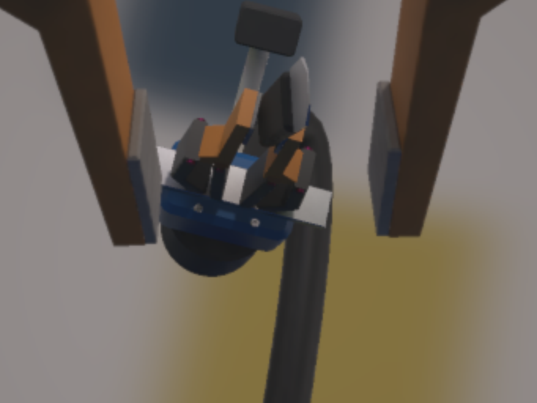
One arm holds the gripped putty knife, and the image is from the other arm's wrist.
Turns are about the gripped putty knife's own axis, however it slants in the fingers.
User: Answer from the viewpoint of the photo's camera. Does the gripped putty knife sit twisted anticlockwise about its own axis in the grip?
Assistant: Yes

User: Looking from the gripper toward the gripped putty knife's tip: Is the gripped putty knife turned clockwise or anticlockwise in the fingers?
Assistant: Clockwise
